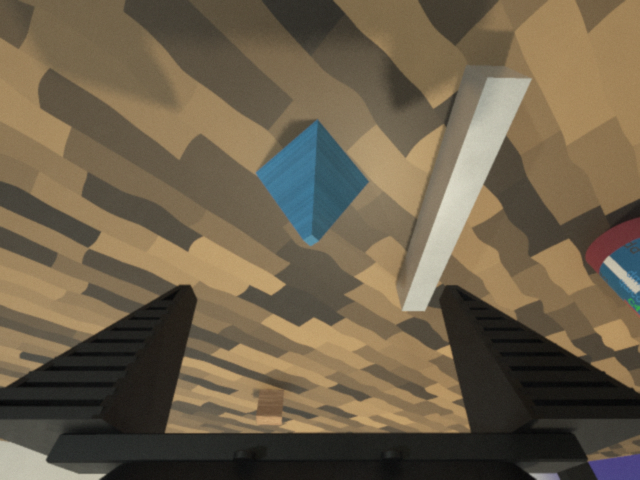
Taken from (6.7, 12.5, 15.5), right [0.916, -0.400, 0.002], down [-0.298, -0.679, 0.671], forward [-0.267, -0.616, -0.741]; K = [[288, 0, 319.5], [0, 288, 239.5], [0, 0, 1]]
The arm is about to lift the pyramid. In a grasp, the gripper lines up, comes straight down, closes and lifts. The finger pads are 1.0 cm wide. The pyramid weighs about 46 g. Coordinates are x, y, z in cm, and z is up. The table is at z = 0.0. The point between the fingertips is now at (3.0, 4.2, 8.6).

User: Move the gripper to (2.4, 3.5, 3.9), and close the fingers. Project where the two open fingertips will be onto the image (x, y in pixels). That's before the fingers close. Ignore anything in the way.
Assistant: (220, 231) and (403, 231)

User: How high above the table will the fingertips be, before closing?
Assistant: 3.9 cm

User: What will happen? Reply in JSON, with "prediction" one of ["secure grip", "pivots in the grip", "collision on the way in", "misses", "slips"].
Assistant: {"prediction": "slips"}
